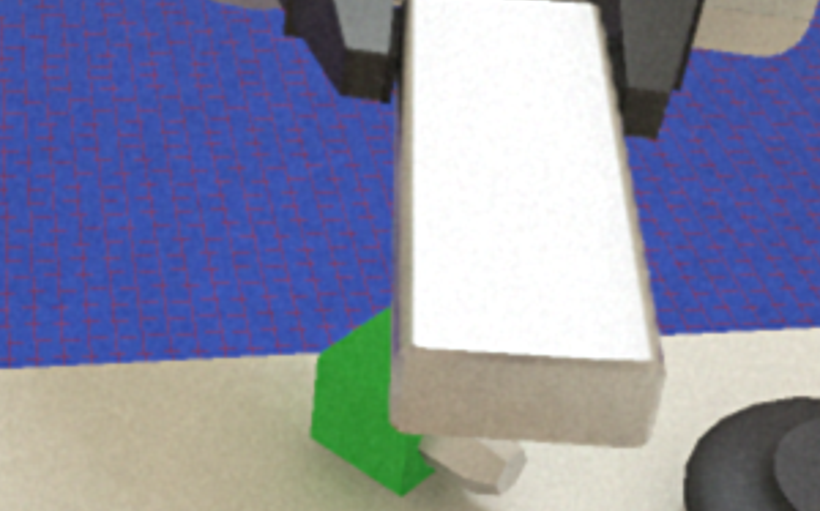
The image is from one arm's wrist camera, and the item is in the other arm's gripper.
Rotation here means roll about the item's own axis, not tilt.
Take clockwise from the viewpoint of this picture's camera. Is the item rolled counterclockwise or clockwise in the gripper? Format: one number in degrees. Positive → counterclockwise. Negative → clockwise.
+4

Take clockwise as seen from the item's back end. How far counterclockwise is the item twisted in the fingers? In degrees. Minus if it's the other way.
-4

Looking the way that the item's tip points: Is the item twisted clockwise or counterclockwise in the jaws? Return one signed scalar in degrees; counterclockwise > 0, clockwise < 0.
-4
